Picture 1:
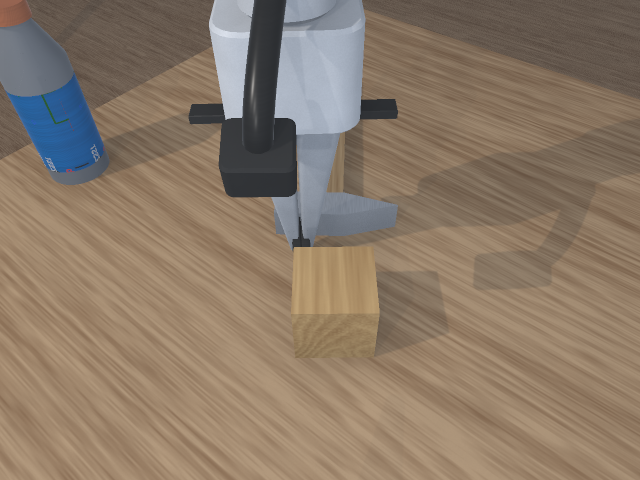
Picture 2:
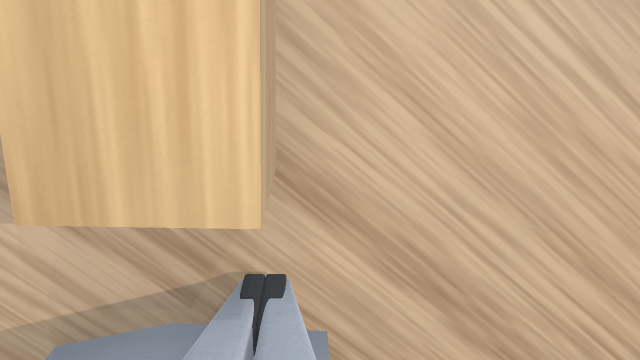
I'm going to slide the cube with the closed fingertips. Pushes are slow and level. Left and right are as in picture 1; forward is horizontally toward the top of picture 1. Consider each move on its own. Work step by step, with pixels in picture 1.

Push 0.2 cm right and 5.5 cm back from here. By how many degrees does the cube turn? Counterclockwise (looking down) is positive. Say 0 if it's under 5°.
Center of mass: [334, 302]
Path: [301, 248] to [302, 306]
Looking along the push, its line passes 2.2 cm right of the center of mass.
Pushing on the right turns it counterclockwise.
Answer: 17

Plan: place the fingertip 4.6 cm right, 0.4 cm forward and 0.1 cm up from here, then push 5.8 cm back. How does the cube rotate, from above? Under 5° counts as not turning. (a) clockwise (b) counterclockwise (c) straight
Center of mass: [334, 302]
Path: [359, 243] to [363, 304]
Looking along the push, its line passes 2.2 cm left of the center of mass.
Pushing on the left turns it clockwise.
Answer: a

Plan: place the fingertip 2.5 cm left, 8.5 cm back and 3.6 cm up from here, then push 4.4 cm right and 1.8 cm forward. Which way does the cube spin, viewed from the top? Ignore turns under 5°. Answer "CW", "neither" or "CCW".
Center of mass: [334, 302]
Path: [257, 312] to [326, 288]
Looking along the push, its line passes 0.1 cm left of the center of mass.
That leaves almost no lever to turn it.
Answer: neither

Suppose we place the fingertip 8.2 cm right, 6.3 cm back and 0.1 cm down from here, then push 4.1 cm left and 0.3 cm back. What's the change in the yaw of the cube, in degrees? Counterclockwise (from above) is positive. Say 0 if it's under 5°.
Center of mass: [334, 302]
Path: [414, 315] to [357, 318]
Looking along the push, its line passes 0.1 cm left of the center of mass.
That leaves almost no lever to turn it.
Answer: 0

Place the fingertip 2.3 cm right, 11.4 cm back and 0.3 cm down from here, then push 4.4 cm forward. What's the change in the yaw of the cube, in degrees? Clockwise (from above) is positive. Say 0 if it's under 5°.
Center of mass: [334, 302]
Path: [333, 383] to [332, 325]
Looking along the push, its line passes 0.1 cm left of the center of mass.
That leaves almost no lever to turn it.
Answer: 0
